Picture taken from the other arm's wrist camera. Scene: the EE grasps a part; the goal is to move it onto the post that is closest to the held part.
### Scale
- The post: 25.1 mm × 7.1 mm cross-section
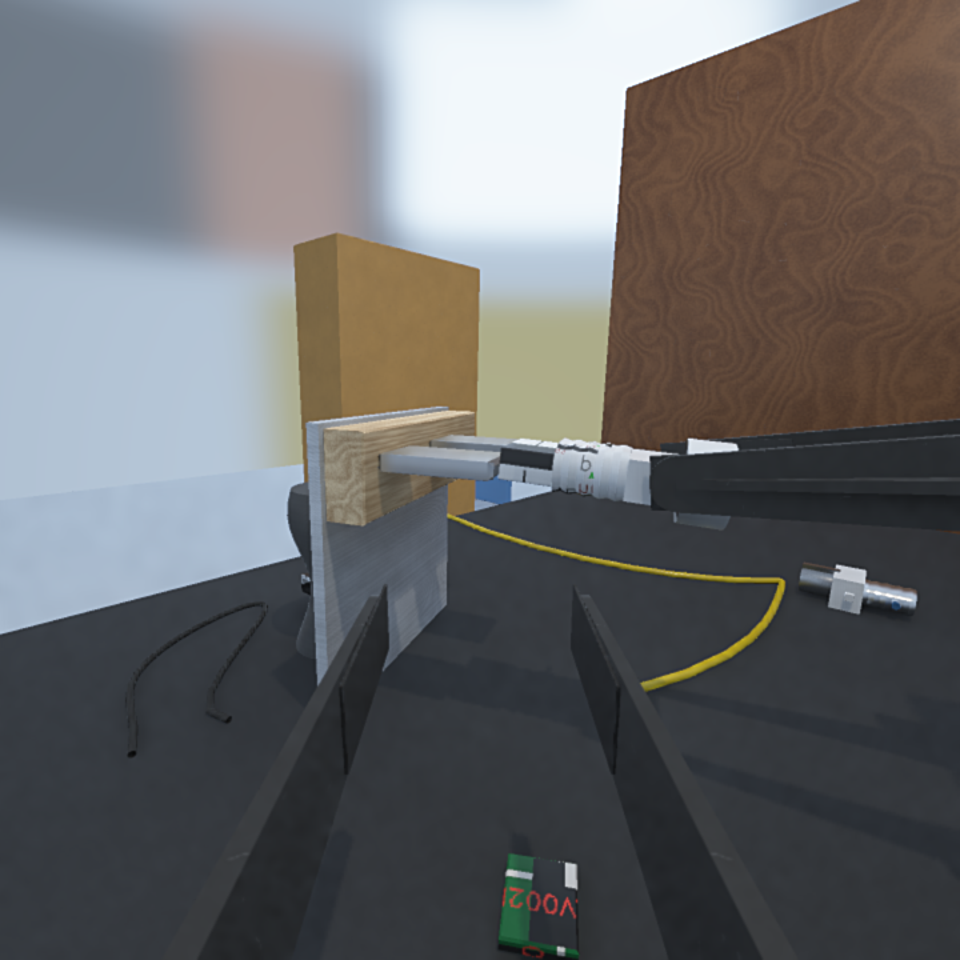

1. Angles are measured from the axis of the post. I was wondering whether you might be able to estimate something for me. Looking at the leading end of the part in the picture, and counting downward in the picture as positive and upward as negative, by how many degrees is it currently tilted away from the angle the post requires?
-3°
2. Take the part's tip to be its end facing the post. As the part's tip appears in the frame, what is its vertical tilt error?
Tip tilted up
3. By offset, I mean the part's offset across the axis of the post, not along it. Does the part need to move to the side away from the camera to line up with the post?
No
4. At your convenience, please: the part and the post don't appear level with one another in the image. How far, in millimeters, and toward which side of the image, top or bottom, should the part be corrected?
Toward the bottom, 4 mm
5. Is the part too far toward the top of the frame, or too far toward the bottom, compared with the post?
Too far toward the top
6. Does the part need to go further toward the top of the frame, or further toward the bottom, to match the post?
Further toward the bottom
